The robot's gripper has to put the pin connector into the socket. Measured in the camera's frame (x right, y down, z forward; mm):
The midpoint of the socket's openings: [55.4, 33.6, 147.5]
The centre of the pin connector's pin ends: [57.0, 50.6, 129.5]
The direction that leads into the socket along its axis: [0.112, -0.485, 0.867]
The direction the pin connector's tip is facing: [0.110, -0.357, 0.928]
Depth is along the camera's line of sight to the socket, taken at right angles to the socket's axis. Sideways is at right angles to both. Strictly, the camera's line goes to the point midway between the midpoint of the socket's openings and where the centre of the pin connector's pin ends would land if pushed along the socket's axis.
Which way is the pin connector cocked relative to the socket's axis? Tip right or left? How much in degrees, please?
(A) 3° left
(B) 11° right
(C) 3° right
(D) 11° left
A
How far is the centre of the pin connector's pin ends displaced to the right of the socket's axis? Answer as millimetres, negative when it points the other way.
1.5
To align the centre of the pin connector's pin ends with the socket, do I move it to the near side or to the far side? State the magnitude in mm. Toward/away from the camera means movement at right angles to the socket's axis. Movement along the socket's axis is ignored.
7.3 mm to the near side
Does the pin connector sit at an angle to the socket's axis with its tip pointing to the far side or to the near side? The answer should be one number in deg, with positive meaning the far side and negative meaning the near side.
7
